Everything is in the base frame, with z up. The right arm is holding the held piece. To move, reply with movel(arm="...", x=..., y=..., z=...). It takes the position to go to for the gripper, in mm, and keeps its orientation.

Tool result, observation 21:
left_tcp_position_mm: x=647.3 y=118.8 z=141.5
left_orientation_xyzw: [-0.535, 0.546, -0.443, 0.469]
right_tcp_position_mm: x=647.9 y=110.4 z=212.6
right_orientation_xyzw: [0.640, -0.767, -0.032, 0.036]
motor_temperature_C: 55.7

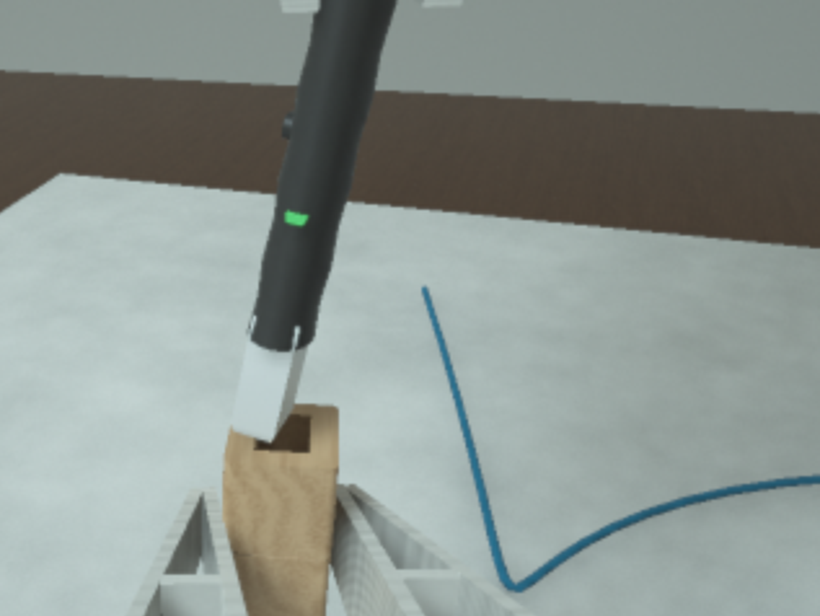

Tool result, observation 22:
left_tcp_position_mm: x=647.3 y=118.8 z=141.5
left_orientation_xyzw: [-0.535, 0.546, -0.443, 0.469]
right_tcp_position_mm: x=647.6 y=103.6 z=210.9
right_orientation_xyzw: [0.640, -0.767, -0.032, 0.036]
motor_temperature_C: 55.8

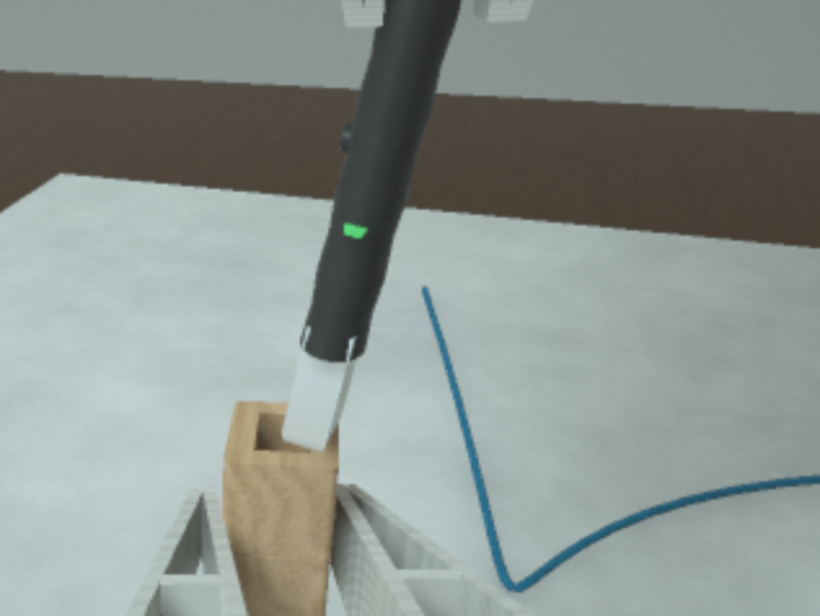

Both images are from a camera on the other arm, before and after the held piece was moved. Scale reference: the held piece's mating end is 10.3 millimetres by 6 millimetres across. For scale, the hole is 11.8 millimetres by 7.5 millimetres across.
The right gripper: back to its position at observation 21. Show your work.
Now at x=647.6 y=103.6 z=210.9
Move by x=0.3 y=6.8 z=1.7
x: 647.6 + 0.3 = 647.9
y: 103.6 + 6.8 = 110.4
z: 210.9 + 1.7 = 212.6
=> movel(arm="right", x=647.9, y=110.4, z=212.6)
